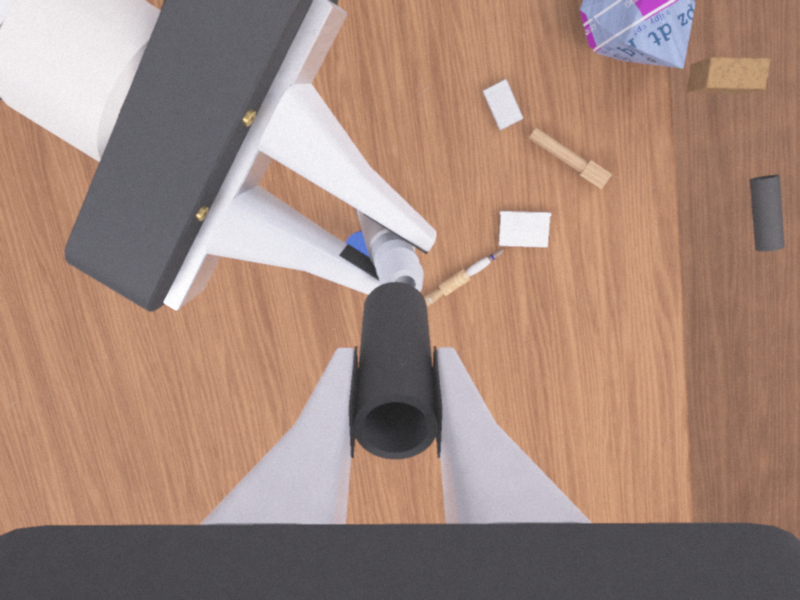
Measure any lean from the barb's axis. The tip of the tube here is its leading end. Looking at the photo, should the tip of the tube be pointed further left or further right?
It should be pointed further left.

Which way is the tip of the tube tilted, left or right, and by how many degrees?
Right, 8.3 degrees

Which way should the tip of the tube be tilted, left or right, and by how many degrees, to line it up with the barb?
Left, 8.3 degrees

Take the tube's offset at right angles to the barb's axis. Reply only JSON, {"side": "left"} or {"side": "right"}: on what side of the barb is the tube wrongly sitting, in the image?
{"side": "left"}

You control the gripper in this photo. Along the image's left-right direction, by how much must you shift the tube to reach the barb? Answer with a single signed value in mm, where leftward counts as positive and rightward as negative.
-4.9 mm

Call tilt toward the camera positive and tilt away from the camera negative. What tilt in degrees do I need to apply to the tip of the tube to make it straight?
+2.8°

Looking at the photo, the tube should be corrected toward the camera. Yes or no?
Yes

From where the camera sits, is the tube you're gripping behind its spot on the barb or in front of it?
Behind

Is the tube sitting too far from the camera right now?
Yes
